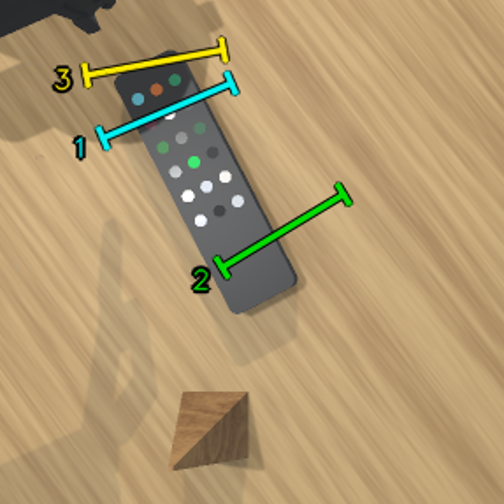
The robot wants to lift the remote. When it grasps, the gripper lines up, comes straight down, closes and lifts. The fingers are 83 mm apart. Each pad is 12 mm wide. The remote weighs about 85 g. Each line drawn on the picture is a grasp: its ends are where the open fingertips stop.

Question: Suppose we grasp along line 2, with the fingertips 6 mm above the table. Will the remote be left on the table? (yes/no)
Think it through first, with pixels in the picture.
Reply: Open fingertips: (222, 267) and (343, 194)
Way in: a finger hits the remote at (211, 260).
Answer: yes
